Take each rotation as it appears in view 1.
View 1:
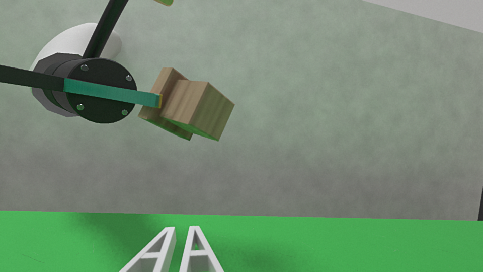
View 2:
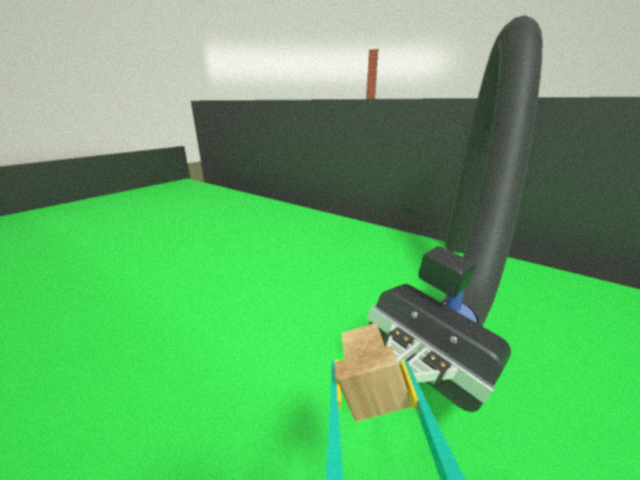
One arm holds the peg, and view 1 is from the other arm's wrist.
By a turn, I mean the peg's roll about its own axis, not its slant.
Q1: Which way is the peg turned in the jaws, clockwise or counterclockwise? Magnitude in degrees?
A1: Clockwise, 20 degrees
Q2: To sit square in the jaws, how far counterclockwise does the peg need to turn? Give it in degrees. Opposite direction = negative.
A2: 20
